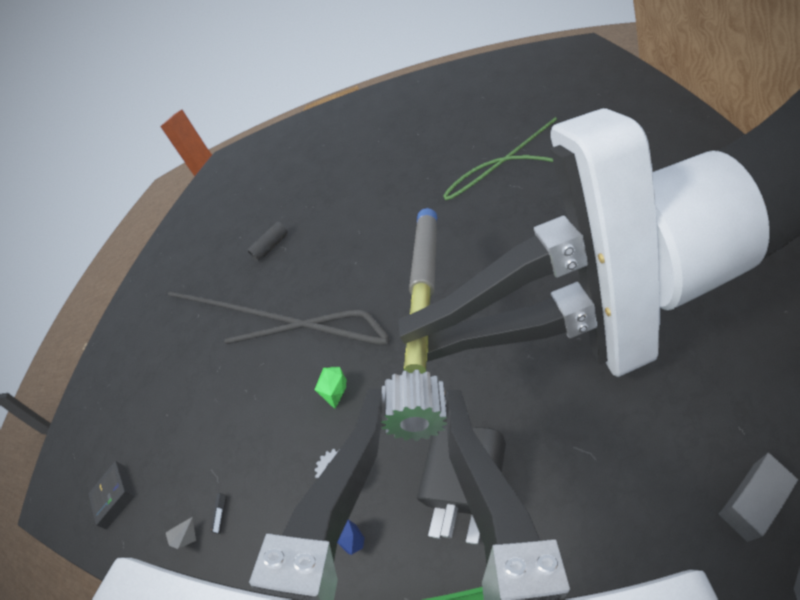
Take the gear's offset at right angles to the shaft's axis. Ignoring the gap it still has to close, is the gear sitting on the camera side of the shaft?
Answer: Yes

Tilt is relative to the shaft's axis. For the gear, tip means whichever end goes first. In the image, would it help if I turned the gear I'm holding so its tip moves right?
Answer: Yes
